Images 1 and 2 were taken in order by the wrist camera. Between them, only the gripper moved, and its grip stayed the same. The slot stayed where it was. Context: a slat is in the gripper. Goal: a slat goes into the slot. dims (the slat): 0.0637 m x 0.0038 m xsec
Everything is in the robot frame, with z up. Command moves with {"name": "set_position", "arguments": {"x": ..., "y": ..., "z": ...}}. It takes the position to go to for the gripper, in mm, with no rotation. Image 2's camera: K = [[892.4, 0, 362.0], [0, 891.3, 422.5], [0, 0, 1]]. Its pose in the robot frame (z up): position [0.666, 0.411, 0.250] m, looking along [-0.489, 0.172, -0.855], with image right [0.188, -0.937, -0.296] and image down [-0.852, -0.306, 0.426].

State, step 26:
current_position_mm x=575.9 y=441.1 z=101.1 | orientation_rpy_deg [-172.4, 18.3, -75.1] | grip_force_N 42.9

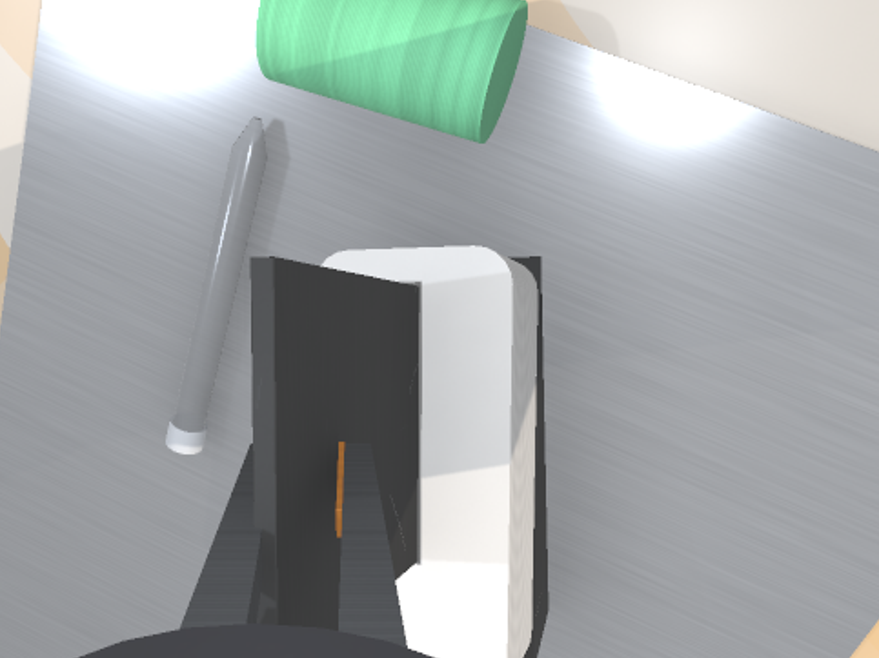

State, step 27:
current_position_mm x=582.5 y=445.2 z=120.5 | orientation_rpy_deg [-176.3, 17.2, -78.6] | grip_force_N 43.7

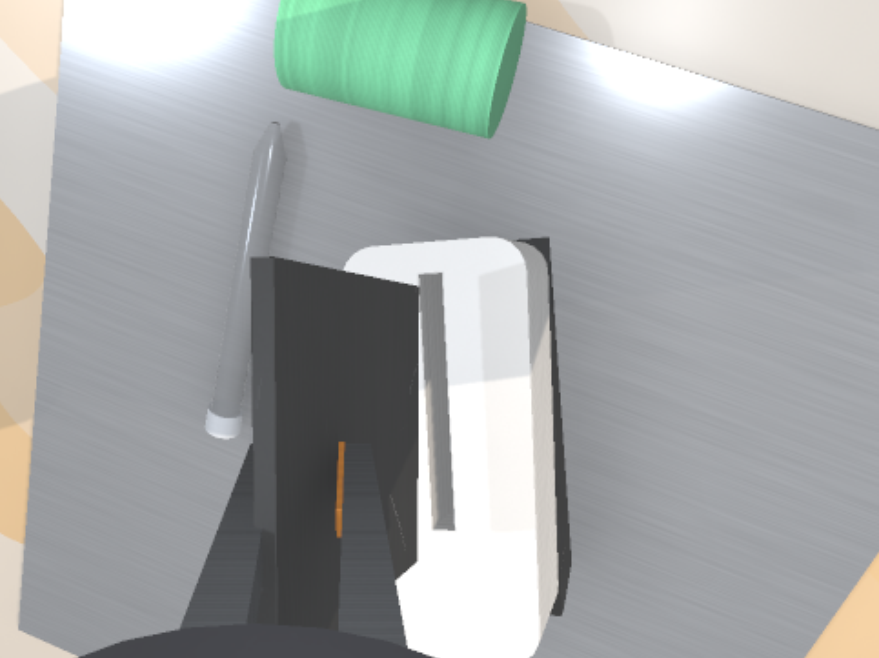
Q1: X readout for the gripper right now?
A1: 582.5 mm
